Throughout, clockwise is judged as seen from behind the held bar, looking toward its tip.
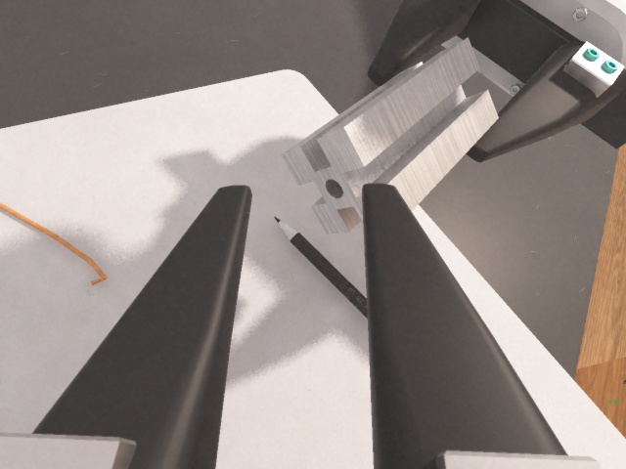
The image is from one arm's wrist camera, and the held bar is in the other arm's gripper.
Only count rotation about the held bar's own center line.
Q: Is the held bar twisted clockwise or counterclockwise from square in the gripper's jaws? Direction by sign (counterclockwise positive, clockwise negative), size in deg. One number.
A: 32
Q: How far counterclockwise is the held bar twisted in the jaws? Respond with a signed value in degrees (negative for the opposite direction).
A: 32
